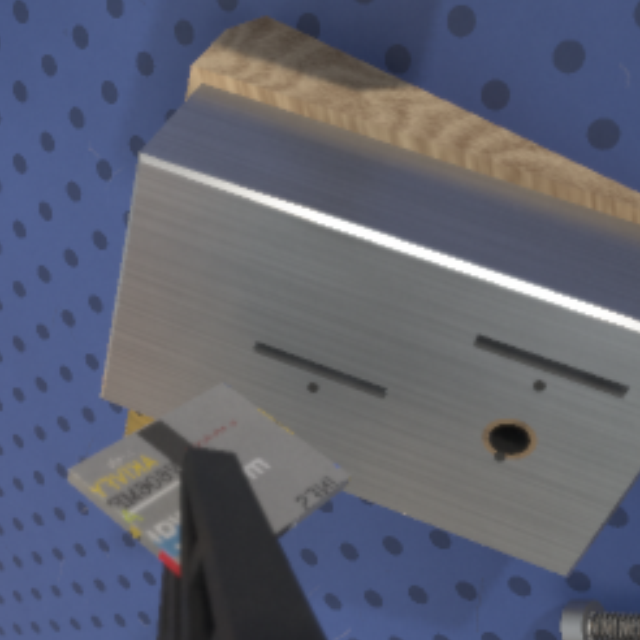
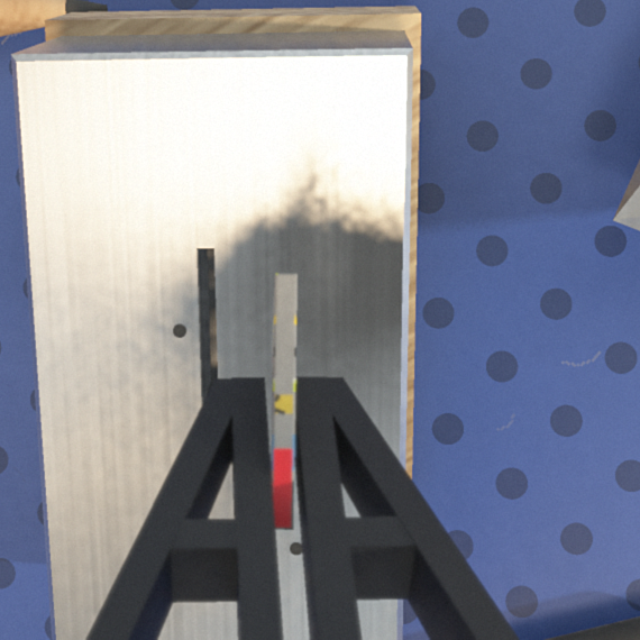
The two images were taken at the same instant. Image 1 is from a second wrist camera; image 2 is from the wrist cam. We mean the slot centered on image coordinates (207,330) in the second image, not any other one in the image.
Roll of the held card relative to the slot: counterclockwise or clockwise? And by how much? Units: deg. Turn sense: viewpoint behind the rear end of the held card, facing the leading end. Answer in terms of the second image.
Clockwise, 1°
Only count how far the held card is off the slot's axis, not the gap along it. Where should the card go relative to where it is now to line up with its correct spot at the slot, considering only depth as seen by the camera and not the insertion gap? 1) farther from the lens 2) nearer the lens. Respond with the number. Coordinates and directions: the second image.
1
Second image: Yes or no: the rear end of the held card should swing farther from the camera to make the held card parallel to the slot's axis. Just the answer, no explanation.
Yes
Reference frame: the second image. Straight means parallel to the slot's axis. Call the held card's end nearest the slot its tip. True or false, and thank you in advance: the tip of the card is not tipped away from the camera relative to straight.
False
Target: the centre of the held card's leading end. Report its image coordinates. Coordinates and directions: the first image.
x=283, y=432
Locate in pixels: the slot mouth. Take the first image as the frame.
x=319, y=369
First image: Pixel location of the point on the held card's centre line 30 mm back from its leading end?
x=144, y=523
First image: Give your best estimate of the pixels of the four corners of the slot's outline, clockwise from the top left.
x=255, y=340, x=388, y=388, x=383, y=399, x=252, y=351
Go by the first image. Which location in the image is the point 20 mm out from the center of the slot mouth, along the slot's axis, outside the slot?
x=289, y=439
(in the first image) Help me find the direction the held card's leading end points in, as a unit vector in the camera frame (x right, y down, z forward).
[0.66, -0.38, 0.65]
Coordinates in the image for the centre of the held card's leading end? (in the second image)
x=280, y=407
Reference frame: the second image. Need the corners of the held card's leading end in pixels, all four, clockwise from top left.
x=273, y=306, x=290, y=307, x=287, y=510, x=269, y=509
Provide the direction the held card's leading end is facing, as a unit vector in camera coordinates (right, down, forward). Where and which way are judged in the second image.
[0.03, 0.09, 1.00]
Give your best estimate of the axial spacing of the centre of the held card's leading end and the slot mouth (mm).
32.4 mm
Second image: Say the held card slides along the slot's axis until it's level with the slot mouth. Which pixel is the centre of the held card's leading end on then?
x=292, y=327
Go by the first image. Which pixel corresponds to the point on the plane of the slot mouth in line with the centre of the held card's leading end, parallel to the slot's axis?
x=335, y=314
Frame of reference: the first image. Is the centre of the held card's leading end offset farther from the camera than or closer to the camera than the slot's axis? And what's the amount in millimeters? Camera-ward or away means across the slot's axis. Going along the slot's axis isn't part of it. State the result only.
Closer, 12.1 mm
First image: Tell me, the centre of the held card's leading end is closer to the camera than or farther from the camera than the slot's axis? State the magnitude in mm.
Closer, 12.1 mm
